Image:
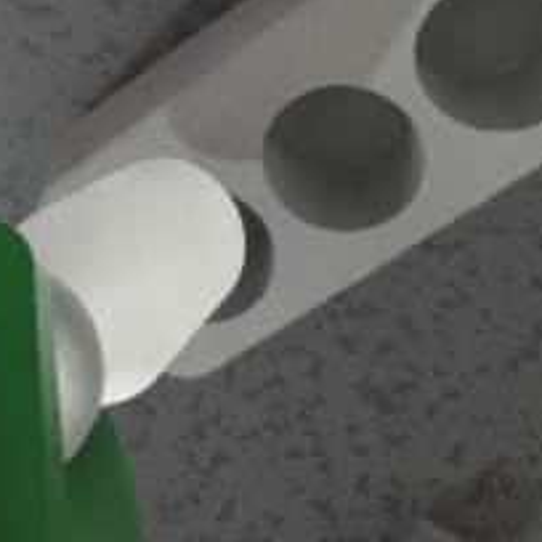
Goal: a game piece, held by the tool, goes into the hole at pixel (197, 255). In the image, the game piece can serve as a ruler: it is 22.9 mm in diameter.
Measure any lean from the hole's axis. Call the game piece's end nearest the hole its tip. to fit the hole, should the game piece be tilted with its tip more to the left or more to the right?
left

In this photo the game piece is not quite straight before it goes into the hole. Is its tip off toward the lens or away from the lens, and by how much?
Away from the lens, 15°

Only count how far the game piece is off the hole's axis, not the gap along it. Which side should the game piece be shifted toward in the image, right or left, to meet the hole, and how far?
Right, 4.9 mm

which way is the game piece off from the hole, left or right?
left

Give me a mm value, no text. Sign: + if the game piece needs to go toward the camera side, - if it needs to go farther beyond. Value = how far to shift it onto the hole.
-10.7

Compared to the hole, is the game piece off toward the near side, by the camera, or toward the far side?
Toward the near side, 10.7 mm.
